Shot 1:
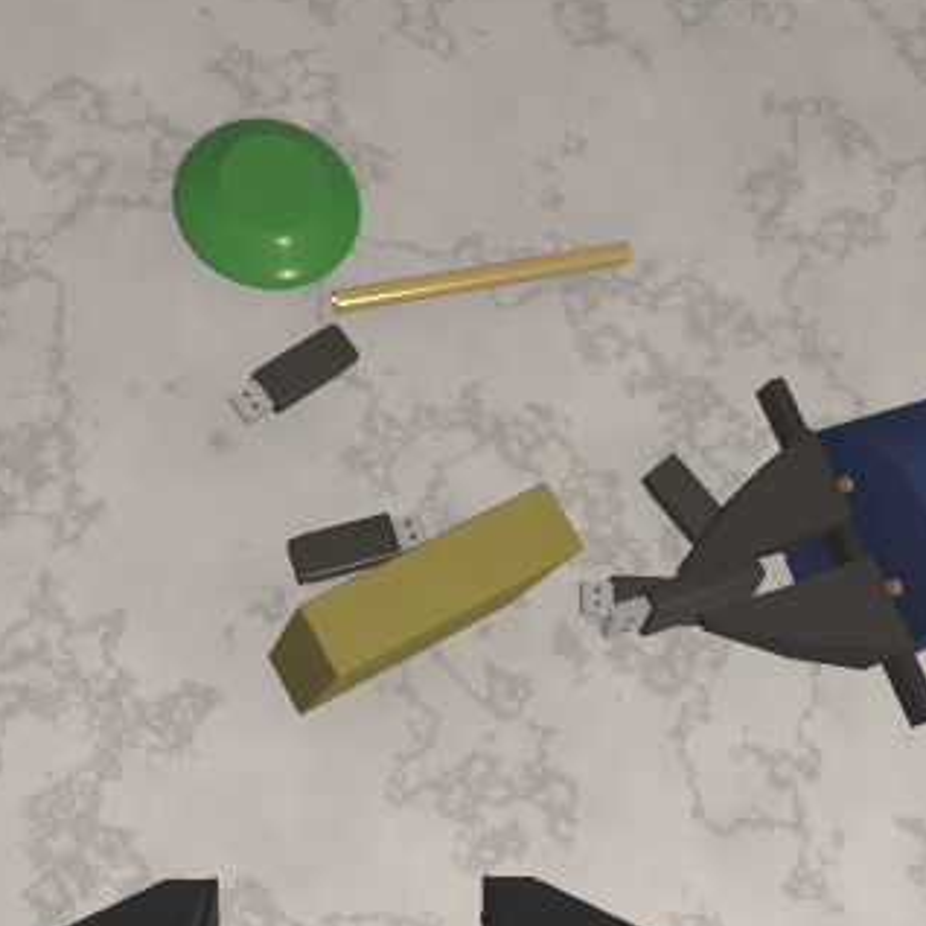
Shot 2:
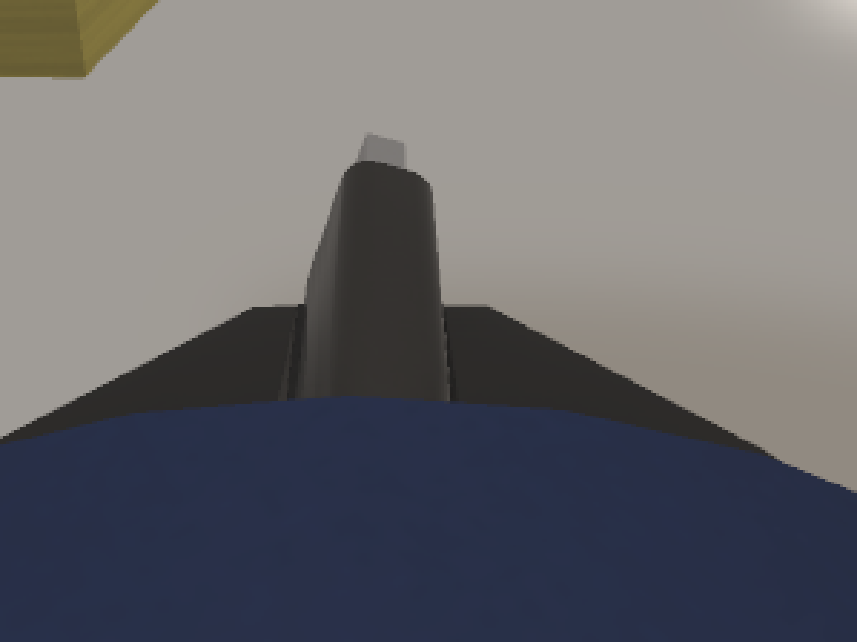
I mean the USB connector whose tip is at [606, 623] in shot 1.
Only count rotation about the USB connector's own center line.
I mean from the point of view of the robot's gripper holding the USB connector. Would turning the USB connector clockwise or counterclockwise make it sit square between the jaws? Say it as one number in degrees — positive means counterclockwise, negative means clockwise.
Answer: 18

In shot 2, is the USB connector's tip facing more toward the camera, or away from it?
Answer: away
